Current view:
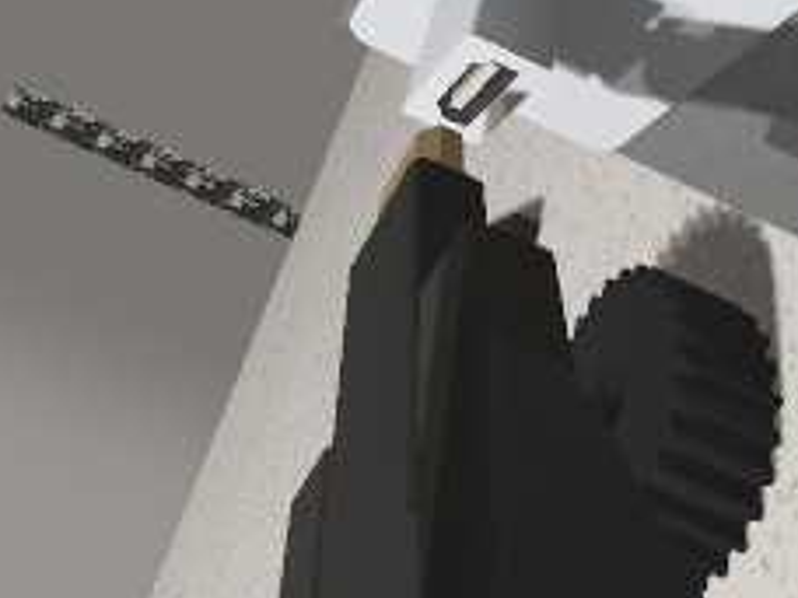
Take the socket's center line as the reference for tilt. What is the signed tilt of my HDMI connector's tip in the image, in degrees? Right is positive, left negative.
-10°

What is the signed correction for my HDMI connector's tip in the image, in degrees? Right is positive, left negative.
10°

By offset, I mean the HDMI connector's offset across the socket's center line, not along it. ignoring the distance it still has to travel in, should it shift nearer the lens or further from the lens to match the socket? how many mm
nearer the lens, 1 mm

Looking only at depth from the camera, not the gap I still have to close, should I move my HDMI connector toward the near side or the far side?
Toward the near side.

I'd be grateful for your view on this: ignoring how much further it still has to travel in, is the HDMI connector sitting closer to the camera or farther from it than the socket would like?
farther

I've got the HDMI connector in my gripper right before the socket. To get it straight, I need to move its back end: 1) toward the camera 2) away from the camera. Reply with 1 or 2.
2

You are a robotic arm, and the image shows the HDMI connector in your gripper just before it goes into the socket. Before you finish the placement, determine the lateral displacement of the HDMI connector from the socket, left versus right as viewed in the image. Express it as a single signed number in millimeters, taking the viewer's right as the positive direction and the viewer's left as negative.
-4 mm

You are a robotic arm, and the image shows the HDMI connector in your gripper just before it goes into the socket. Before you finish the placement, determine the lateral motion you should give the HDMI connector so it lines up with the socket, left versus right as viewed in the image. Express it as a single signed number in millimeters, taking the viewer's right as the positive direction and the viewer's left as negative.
+4 mm

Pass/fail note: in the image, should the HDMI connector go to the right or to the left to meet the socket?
To the right
